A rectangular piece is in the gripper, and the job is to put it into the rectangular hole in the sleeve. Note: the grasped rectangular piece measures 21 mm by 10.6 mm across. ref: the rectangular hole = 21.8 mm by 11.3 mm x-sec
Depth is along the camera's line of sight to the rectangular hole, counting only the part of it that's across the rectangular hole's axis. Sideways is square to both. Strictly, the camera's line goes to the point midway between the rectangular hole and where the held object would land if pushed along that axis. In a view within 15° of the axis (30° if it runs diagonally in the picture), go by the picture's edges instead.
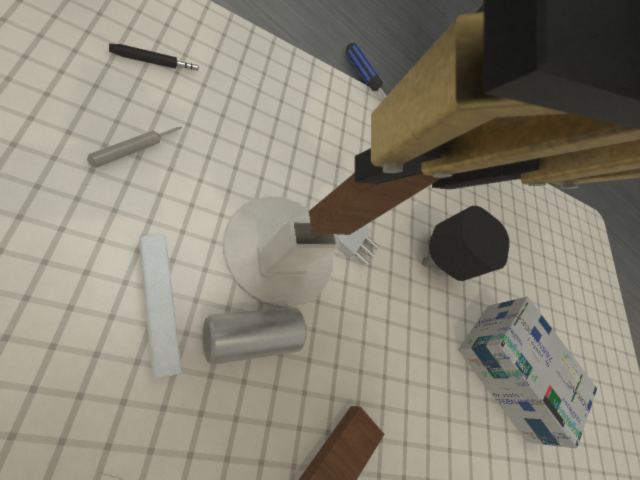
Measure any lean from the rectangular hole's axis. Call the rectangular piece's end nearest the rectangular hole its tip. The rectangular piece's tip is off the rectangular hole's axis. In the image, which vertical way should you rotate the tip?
Down
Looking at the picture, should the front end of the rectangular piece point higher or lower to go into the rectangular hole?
lower
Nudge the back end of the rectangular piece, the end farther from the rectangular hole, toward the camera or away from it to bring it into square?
Toward the camera
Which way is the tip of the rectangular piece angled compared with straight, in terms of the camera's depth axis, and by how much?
Toward the camera, 3°
